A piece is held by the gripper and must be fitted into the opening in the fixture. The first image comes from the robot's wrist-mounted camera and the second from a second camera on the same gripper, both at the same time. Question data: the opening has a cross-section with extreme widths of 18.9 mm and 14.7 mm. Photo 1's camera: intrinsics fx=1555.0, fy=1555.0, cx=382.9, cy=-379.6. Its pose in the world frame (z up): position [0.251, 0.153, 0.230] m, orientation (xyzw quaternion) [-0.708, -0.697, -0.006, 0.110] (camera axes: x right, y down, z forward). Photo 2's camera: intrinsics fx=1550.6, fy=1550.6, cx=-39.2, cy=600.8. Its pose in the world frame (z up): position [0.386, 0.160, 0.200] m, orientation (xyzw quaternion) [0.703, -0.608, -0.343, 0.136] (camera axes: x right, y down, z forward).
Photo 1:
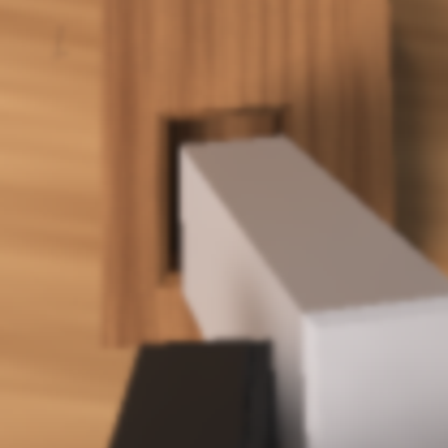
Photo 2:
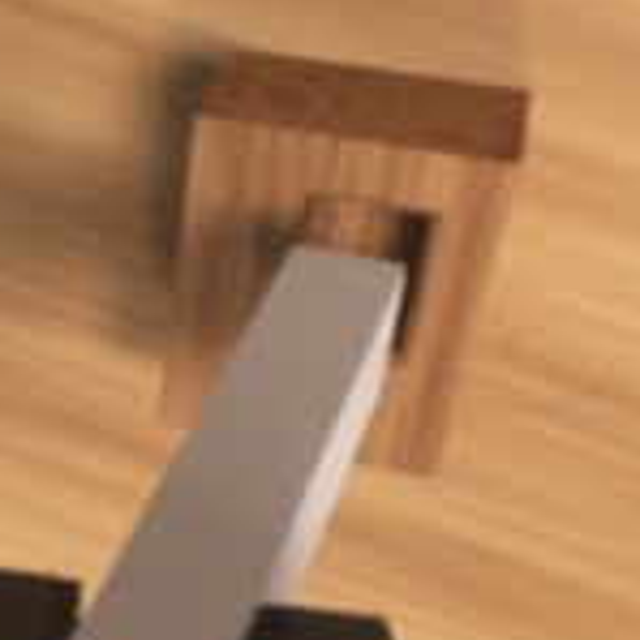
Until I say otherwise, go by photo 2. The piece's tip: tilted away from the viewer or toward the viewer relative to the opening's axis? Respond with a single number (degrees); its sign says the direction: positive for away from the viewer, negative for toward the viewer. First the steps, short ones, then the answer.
If it were straight, the piece would be seen about 29° from end-on
It's seen about 30° from end-on
Its back end leans 30 - 29 = 1° away from the viewer, so its tip points toward the viewer
=> -1
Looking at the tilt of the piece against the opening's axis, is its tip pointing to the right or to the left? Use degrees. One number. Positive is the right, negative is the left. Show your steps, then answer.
Tip at [339, 316]
50 mm back along its center line: [220, 562]
If it were straight, that would be at [265, 568]
The difference has a component of 45.3 px to the left
At about 10.72 px/mm, that's 45.3 / 10.72 = 4.2 mm
Its back end leans asin(4.2 / 50) = 5° that way, so its tip points to the right
=> +5
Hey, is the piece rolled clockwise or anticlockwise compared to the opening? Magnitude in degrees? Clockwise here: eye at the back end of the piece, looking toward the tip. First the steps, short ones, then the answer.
Across its tip, its midline runs from [293, 306] to [386, 326]
Matched to the opening, that would run from [293, 306] to [386, 327]
So it's rolled about 1° anticlockwise
=> 1° anticlockwise
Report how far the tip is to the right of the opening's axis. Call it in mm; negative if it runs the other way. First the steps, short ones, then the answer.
Tip at [339, 316], opening at [352, 280]
Gap along the axis ≈ 9.6 mm
Pushed straight in, it lands at [350, 279]
Its miss has a component of 2.5 px to the left
Scale that way ≈ 8.33 px/mm
Offset = 2.5 / 8.33 = 0.3 mm
=> -0.3
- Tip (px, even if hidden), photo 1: [233, 212]
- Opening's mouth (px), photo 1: [226, 194]
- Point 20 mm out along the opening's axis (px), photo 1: [237, 231]
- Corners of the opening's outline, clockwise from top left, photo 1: [167, 121], [282, 114], [285, 268], [168, 277]
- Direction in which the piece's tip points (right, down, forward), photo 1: [-0.25, 0.16, 0.96]
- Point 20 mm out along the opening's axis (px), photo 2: [329, 361]
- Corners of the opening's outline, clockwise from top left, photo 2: [305, 198], [431, 219], [397, 358], [280, 336]
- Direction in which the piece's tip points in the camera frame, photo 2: [0.40, -0.60, 0.70]
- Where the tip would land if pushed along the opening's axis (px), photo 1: [228, 195]
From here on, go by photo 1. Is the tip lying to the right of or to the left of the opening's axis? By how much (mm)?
0.3 mm right
